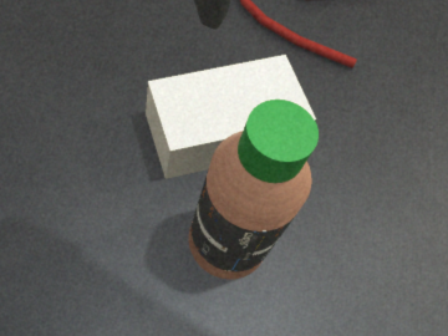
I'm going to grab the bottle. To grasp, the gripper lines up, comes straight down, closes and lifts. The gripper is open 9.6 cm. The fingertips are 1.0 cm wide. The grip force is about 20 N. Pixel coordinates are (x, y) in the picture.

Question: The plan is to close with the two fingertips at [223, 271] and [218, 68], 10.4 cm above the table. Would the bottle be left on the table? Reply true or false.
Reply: true
